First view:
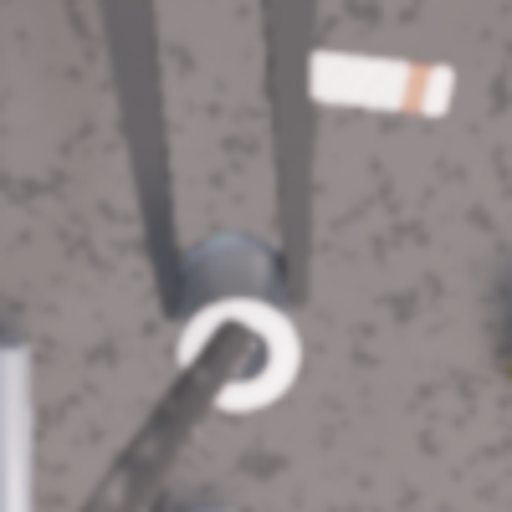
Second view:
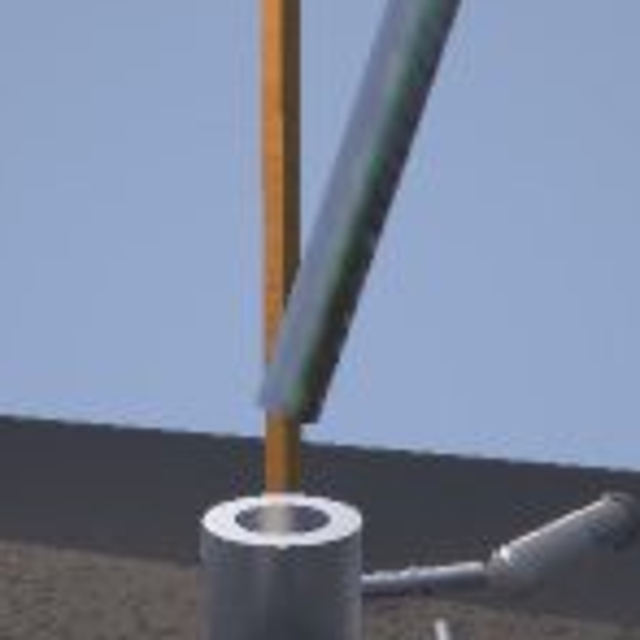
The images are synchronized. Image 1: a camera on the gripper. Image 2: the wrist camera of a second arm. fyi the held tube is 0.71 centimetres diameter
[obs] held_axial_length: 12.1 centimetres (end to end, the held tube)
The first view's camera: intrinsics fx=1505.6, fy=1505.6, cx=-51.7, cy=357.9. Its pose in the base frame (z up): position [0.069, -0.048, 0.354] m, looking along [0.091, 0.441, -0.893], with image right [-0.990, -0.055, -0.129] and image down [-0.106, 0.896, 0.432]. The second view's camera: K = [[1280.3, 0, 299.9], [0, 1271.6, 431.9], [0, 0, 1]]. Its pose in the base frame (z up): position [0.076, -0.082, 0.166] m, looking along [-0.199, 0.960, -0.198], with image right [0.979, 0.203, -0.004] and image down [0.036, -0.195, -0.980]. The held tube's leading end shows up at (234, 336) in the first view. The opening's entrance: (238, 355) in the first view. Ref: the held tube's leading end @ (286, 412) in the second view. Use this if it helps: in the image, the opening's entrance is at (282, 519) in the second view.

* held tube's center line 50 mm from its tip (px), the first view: (122, 498)
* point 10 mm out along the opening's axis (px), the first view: (240, 379)
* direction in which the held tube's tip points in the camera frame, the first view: [0.43, -0.42, 0.80]
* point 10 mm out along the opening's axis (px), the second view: (282, 436)
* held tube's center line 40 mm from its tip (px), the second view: (409, 42)
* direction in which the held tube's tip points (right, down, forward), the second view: [-0.31, 0.93, 0.20]
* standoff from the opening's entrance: 15.2 mm
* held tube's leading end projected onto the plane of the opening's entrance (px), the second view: (286, 546)
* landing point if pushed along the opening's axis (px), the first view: (231, 302)

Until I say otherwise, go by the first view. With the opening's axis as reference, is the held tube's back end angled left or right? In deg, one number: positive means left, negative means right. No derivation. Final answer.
+17.9

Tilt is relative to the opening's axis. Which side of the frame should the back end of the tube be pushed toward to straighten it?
Right

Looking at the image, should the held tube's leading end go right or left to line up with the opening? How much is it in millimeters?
right, 0.5 mm

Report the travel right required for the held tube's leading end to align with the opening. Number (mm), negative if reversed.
+0.5

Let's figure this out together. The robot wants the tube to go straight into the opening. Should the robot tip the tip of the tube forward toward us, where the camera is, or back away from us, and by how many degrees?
Back away from us, 2.2 degrees.

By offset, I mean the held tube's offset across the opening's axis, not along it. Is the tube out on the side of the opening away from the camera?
No

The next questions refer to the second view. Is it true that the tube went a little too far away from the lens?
No

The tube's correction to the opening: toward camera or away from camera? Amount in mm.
Away from camera, 9.4 mm.
